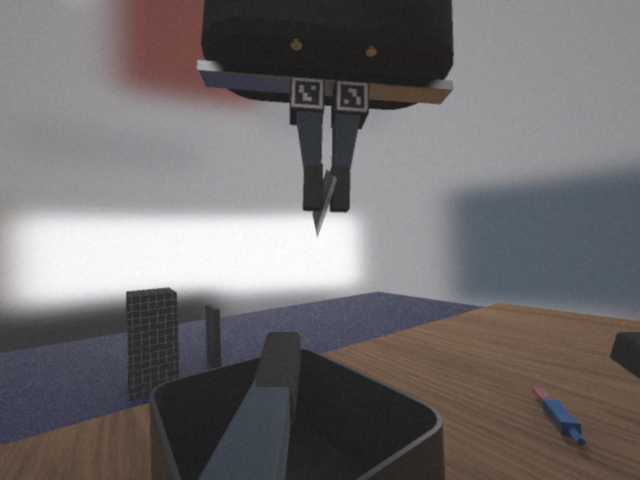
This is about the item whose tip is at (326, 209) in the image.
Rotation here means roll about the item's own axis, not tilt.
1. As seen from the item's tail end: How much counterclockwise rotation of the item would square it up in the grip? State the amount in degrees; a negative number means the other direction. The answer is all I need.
-15
